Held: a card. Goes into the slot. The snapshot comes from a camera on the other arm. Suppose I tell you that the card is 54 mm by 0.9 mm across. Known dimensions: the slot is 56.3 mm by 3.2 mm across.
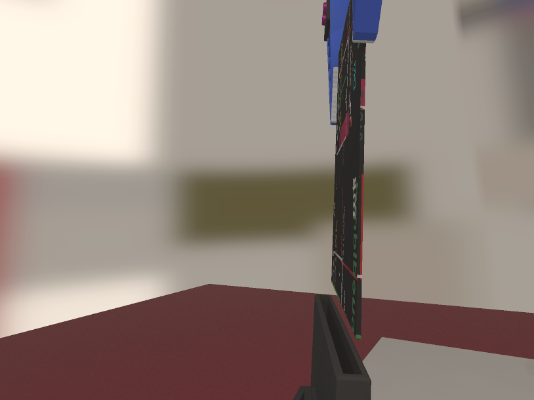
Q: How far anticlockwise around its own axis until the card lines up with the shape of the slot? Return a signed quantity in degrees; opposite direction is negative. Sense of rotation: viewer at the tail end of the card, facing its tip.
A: 2
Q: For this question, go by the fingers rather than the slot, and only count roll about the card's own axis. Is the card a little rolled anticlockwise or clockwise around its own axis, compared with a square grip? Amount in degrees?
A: 0°
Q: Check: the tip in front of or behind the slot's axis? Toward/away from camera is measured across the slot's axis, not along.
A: behind
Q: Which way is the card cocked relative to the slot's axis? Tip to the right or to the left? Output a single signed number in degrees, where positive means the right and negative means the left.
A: 0
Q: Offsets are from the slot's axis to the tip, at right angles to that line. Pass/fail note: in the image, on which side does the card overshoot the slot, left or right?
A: Right
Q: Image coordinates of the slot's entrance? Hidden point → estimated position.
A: [332, 320]
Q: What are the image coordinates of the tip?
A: [341, 302]
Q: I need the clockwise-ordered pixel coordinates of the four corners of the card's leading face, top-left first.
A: [331, 283], [334, 283], [359, 337], [354, 336]
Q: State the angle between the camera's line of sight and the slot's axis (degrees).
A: 74°
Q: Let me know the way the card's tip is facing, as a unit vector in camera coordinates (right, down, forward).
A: [-0.05, 0.98, -0.17]
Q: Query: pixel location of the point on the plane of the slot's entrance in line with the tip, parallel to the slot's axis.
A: [340, 316]
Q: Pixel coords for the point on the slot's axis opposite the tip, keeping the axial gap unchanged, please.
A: [333, 305]
